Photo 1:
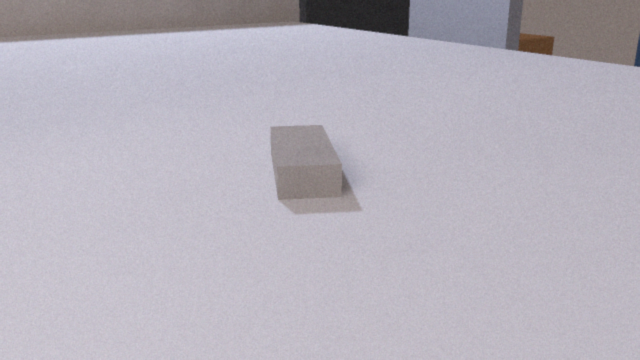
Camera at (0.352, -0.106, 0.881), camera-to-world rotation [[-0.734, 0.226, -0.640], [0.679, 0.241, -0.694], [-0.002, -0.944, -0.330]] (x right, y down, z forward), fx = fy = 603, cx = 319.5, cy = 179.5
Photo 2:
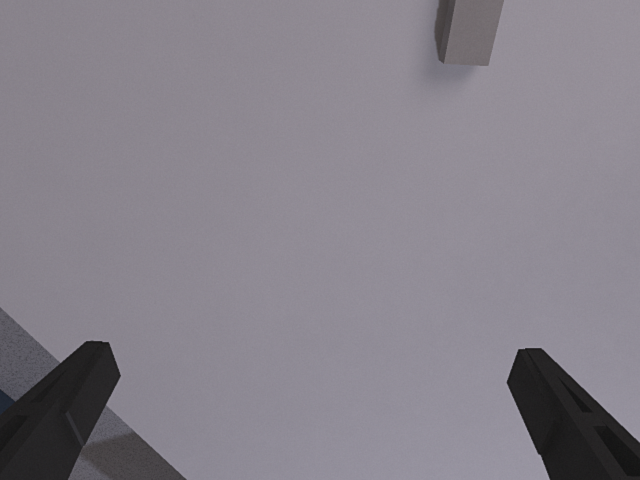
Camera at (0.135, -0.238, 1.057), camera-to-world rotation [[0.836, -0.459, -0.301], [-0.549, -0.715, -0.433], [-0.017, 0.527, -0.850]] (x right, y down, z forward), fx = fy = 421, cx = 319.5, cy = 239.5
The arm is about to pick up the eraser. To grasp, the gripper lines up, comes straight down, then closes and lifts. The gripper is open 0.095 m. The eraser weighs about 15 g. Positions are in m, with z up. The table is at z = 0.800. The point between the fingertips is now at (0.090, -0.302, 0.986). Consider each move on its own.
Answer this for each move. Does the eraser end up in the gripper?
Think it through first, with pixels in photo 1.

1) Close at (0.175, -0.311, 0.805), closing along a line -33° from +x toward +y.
Open fingertips: (196, 148) and (397, 138)
Their height above the table: 0.005 m
Way in: clear.
The fingers overlap it by 0.008 m from their tips.
Width at the pads: 0.023 m
Once gripped, the pads press on it head-on.
Weight: about 15 g
Center of mass: (302, 158), 0.028 m horizontally from the middle of where it's gripped
The pads can hold that.
Answer: Yes

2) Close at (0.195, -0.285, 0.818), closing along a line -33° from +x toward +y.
Open fingertips: (187, 138) and (418, 128)
Their height above the table: 0.018 m
Way in: clear.
Between the pads: nothing. They close 0.005 m short of it.
Answer: No

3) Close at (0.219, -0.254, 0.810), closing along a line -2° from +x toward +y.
Open fingertips: (192, 220) and (402, 159)
Their height above the table: 0.010 m
Way in: clear.
The fingers overlap it by 0.004 m from their tips.
They only catch its edge, so the first finger pushes it aside.
Answer: No

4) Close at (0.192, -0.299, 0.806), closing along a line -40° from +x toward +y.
Open fingertips: (177, 155) and (397, 151)
Their height above the table: 0.006 m
Way in: clear.
The fingers overlap it by 0.007 m from their tips.
Width at the pads: 0.025 m
Once gripped, the pads press on it about 5° from head-on.
Weight: about 15 g
Center of mass: (302, 158), 0.009 m horizontally from the middle of where it's gripped
The pads can hold that.
Answer: Yes

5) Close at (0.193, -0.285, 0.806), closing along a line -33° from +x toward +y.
Open fingertips: (191, 167) and (416, 154)
Their height above the table: 0.006 m
Way in: clear.
The fingers overlap it by 0.007 m from their tips.
Width at the pads: 0.023 m
Once gripped, the pads press on it head-on.
Weight: about 15 g
Center of mass: (302, 158), 0.002 m horizontally from the middle of where it's gripped
The pads can hold that.
Answer: Yes

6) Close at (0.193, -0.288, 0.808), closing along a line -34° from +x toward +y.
Open fingertips: (187, 161) and (413, 150)
Their height above the table: 0.008 m
Way in: clear.
The fingers overlap it by 0.006 m from their tips.
Width at the pads: 0.023 m
Once gripped, the pads press on it head-on.
Weight: about 15 g
Center of mass: (302, 158), 0.000 m horizontally from the middle of where it's gripped
The pads can hold that.
Answer: Yes

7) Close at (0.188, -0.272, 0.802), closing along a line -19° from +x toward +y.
Open fingertips: (225, 189) and (437, 159)
Their height above the table: 0.002 m
Way in: clear.
The fingers overlap it by 0.011 m from their tips.
Width at the pads: 0.023 m
Once gripped, the pads press on it head-on.
Weight: about 15 g
Center of mass: (302, 158), 0.013 m horizontally from the middle of where it's gripped
The pads can hold that.
Answer: Yes

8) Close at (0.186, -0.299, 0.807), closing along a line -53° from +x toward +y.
Open fingertips: (196, 143) and (408, 153)
Their height above the table: 0.007 m
Way in: clear.
The fingers overlap it by 0.006 m from their tips.
Width at the pads: 0.028 m
Once gripped, the pads press on it about 10° from head-on.
Weight: about 15 g
Center of mass: (302, 158), 0.014 m horizontally from the middle of where it's gripped
The pads can hold that.
Answer: Yes
